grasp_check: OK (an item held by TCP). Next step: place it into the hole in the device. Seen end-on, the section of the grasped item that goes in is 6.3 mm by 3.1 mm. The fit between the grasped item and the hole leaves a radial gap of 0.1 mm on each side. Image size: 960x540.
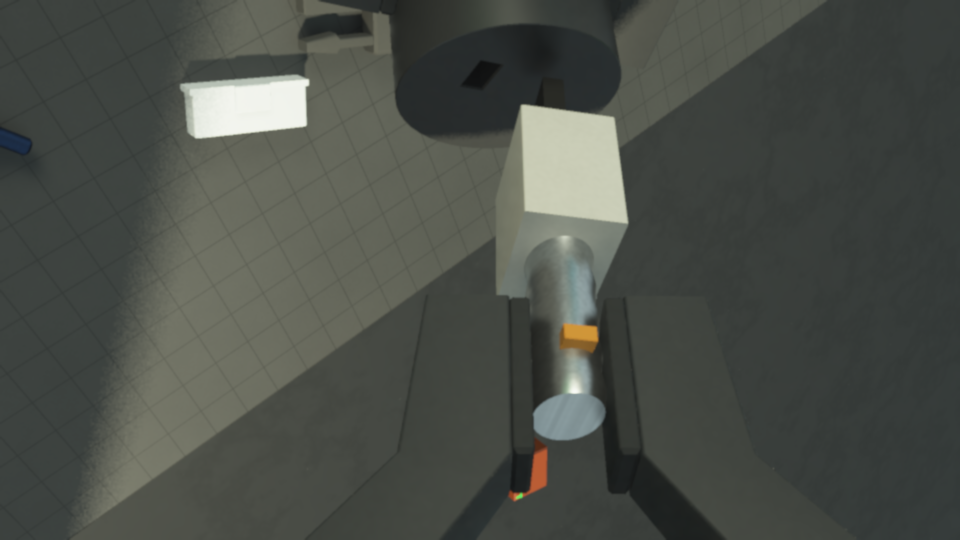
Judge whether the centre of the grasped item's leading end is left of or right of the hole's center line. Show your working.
Tip at (547, 94), hole at (481, 75)
Gap along the axis ≈ 2.6 mm
Pushed straight in, it lands at (545, 78)
Its miss has a component of 63.2 px right
Scale that way ≈ 6.84 px/mm
Offset = 63.2 / 6.84 = 9.2 mm
Final answer: Right

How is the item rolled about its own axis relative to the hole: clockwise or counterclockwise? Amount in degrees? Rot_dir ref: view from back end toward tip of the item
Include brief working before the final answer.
Across its tip, its midline runs from (537, 92) to (558, 95)
Matched to the hole, that would run from (538, 90) to (557, 97)
So it's rolled about 15° counterclockwise
Final answer: Counterclockwise, 15°

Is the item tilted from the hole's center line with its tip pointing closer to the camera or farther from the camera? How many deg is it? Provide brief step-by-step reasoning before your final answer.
If it were straight, the item would be seen about 59° from end-on
It's seen about 40° from end-on
Its back end leans 59 - 40 = 19° closer to the camera, so its tip points farther from the camera
Final answer: Farther, 19°

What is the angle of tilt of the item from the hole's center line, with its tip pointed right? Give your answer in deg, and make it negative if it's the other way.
4

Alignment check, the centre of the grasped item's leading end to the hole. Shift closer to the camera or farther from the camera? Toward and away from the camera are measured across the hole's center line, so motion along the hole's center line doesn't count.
Closer

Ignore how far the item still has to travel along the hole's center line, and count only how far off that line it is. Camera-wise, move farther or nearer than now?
Nearer

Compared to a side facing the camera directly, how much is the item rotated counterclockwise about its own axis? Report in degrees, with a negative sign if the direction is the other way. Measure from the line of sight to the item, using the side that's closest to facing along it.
-16

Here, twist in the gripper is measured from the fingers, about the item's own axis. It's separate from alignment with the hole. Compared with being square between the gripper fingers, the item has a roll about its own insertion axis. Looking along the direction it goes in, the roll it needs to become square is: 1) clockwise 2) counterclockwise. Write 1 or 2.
2

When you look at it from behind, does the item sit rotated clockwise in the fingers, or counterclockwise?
clockwise

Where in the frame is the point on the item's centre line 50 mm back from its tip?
(566, 386)

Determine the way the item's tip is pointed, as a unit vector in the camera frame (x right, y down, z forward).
[0.01, -0.78, 0.63]

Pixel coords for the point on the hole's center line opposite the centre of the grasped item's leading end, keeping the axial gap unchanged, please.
(483, 91)

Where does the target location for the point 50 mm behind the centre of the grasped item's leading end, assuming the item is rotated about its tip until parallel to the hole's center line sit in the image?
(598, 432)
